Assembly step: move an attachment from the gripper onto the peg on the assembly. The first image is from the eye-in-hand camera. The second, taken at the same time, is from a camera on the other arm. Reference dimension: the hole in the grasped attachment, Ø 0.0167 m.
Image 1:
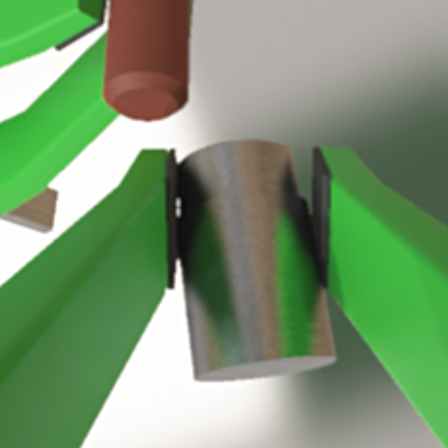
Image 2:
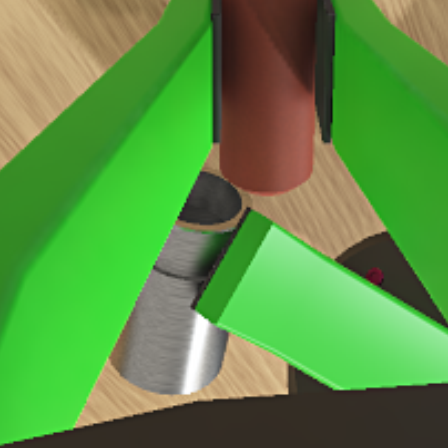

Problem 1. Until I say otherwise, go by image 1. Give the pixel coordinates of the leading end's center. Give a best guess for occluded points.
(233, 162)
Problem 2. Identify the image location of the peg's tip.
(145, 105)
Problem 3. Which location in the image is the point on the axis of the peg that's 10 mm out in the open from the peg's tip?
(143, 155)
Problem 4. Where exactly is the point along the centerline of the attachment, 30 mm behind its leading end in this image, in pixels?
(259, 337)
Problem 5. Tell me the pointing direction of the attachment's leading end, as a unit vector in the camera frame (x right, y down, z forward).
[-0.13, -0.92, 0.37]
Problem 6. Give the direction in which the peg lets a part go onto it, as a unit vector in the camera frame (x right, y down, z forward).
[-0.01, -0.87, 0.50]
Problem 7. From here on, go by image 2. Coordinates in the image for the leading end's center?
(196, 195)
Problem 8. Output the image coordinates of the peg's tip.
(266, 175)
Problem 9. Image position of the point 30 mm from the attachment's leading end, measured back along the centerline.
(169, 328)
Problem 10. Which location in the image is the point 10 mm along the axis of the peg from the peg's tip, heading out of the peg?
(265, 226)
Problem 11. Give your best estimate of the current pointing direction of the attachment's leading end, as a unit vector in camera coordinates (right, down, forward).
[0.18, -0.91, -0.36]
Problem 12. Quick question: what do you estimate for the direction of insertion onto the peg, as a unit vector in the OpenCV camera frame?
[0.00, -0.93, -0.38]
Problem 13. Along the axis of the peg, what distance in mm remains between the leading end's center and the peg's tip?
10.7 mm
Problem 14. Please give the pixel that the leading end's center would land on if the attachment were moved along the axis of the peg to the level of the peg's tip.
(195, 144)
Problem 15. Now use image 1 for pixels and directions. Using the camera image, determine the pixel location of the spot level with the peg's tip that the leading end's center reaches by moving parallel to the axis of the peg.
(232, 109)
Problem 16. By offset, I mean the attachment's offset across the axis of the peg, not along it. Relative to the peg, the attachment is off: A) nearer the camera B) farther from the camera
B
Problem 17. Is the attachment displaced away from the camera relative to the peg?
Yes
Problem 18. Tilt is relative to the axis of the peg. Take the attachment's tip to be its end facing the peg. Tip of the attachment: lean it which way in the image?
Right
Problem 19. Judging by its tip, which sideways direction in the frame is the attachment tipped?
Left
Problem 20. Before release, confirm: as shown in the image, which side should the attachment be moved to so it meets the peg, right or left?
Left
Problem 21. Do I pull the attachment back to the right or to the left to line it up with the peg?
left
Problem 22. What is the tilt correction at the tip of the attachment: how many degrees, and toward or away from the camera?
7.7° away from the camera
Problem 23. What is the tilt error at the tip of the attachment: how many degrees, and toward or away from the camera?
7.7° toward the camera
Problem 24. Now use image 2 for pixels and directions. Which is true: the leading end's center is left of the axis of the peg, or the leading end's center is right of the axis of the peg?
Left
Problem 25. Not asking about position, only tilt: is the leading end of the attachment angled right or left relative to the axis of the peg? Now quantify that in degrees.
Right, 10.6 deg
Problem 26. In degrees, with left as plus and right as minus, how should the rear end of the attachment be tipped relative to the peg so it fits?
-10.6°
